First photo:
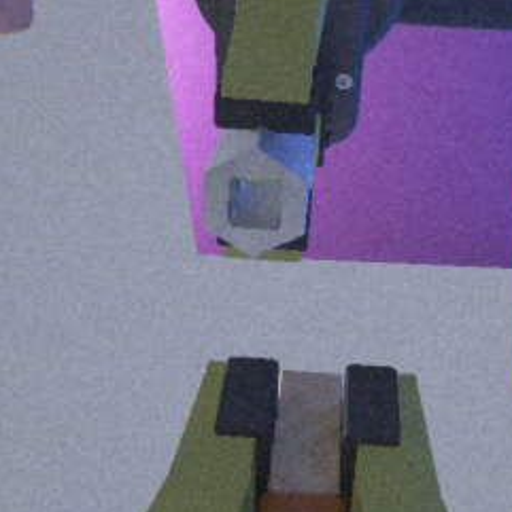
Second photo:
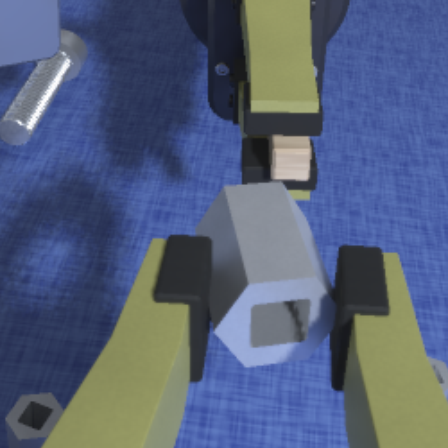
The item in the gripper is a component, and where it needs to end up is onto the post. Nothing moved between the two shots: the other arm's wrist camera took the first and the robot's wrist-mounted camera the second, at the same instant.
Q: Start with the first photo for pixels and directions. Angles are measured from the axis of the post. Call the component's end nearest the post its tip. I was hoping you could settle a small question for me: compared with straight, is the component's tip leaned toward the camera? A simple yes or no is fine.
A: Yes
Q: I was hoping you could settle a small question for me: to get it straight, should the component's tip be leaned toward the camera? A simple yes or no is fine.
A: No
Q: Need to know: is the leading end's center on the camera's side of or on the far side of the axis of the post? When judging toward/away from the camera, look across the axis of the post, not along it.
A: Camera's side
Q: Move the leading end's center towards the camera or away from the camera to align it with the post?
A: Away
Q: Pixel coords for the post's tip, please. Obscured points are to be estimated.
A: [310, 391]
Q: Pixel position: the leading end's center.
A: [254, 203]
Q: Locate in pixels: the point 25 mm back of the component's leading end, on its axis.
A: [265, 162]
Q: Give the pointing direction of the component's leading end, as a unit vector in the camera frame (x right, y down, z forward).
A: [-0.01, 0.44, -0.90]
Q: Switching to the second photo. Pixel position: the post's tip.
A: [291, 166]
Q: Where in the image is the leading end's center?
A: [251, 222]
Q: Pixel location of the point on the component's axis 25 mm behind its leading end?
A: [277, 315]
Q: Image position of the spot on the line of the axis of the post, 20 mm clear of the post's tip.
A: [297, 216]
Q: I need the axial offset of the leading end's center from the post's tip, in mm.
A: 38.3 mm
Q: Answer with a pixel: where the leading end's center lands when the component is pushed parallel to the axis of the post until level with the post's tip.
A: [247, 121]
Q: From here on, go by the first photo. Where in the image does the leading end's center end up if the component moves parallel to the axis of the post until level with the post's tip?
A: [229, 330]
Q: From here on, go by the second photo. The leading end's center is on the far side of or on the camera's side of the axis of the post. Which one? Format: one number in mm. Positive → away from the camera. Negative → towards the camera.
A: -13.9
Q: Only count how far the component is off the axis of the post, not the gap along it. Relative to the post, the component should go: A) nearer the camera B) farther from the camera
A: B
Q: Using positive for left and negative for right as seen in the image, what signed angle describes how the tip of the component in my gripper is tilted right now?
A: 9°
